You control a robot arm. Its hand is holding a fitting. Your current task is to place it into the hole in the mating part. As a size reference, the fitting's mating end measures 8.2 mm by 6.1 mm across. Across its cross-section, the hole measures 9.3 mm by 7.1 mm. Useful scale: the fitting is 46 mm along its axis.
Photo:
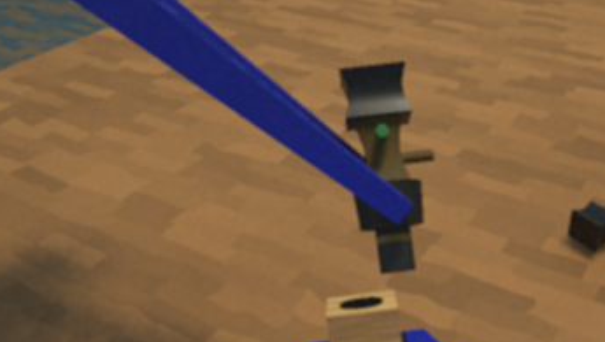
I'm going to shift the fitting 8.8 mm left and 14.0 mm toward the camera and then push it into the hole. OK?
Not yet. Swing the fitting's back end 19° toward the camera, pivoting on its tip. Then make that move, and push it straight in.
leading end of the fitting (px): (398, 271)
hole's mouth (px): (361, 303)
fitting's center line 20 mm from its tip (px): (386, 185)
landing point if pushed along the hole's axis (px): (399, 278)
